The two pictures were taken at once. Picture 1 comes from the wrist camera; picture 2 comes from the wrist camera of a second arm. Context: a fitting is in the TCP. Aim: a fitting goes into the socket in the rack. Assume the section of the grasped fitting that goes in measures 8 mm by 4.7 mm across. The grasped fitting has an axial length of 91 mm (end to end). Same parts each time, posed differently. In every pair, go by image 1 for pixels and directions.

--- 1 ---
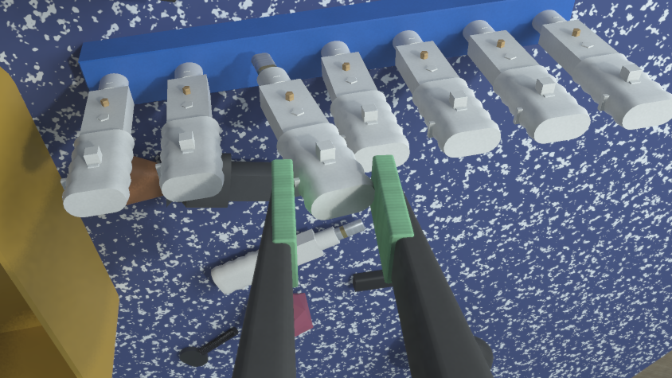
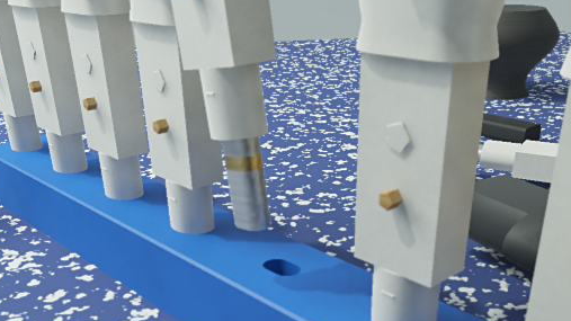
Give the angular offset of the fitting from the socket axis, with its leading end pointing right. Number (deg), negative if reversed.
-9

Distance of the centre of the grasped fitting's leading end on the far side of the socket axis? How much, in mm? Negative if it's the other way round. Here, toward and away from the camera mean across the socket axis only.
-7.4

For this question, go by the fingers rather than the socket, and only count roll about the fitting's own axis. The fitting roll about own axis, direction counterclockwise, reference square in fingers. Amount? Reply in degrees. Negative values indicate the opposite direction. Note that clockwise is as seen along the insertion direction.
0
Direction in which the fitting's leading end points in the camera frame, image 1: [-0.30, -0.62, 0.72]
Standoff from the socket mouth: 11.3 mm

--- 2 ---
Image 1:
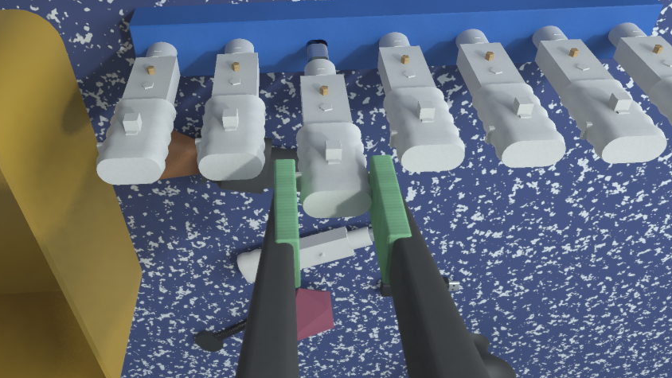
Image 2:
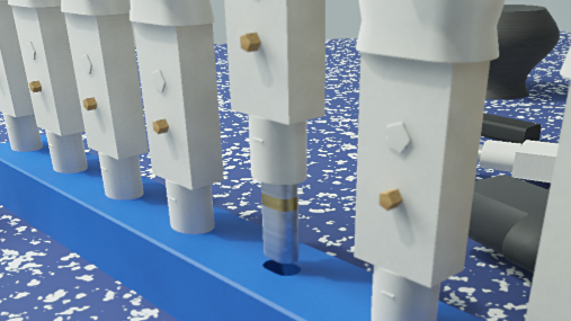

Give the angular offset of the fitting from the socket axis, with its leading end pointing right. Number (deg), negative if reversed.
0

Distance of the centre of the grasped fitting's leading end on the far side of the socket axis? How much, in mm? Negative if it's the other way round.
0.0

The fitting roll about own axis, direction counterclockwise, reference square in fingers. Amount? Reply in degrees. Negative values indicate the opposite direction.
0
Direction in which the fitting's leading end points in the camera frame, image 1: [-0.03, -0.68, 0.74]
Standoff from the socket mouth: 2.4 mm

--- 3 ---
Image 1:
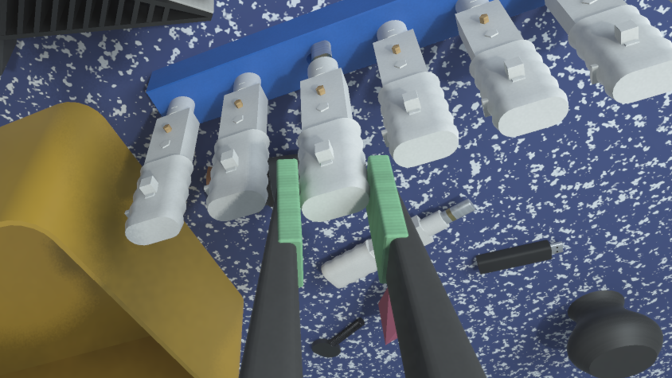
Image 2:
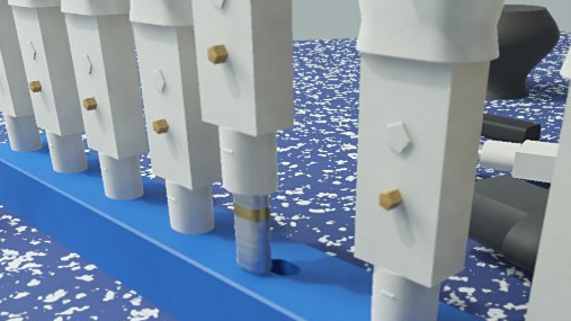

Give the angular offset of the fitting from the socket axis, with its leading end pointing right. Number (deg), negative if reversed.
0

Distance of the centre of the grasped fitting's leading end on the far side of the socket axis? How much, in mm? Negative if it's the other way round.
-5.1

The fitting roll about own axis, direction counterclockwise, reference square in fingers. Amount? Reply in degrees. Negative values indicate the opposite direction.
19
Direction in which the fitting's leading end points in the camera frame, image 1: [-0.01, -0.68, 0.73]
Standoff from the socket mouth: 0.8 mm

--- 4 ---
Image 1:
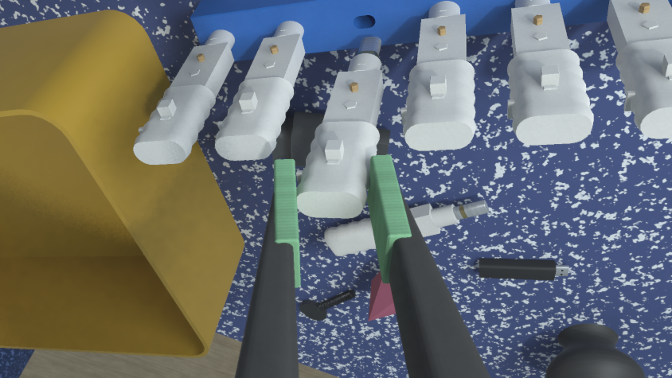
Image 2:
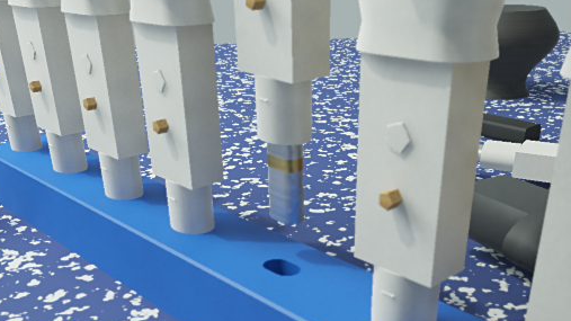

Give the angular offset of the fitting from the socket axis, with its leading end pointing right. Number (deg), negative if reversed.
1

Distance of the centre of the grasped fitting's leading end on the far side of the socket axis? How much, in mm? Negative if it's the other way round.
3.1

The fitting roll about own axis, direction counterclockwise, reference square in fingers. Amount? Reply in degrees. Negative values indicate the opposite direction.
9
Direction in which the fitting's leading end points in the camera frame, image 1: [0.22, -0.69, 0.68]
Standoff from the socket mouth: 8.3 mm
